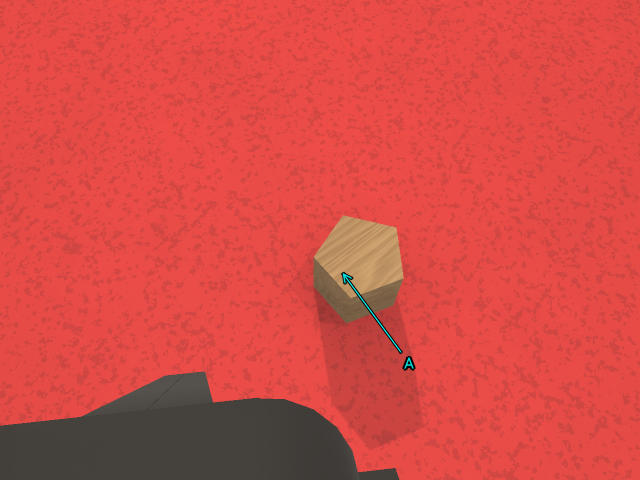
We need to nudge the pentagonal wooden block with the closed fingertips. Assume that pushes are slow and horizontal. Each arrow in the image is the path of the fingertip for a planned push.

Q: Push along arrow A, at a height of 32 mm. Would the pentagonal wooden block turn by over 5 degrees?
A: Yes

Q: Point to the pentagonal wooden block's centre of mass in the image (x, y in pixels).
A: [358, 270]
